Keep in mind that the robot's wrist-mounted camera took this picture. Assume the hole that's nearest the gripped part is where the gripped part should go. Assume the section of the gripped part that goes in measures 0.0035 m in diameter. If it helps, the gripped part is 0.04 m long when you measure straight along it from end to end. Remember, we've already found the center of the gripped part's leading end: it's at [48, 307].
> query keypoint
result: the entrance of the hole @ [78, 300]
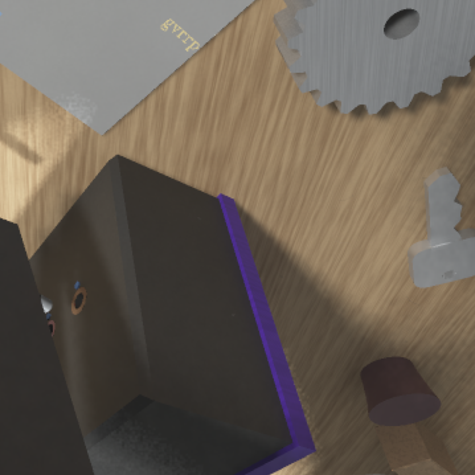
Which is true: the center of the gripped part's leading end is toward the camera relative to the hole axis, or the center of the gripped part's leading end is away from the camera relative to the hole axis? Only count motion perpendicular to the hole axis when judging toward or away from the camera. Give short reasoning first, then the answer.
Tip at [48, 307], hole at [78, 300]
Gap along the axis ≈ 8.4 mm
Pushed straight in, it lands at [78, 317]
Its miss has a component of 4.7 px toward the camera
Scale that way ≈ 1.78 px/mm
Offset = 4.7 / 1.78 = 2.6 mm
Answer: toward
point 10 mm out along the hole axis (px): [44, 288]
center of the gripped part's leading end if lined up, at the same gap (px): [49, 290]
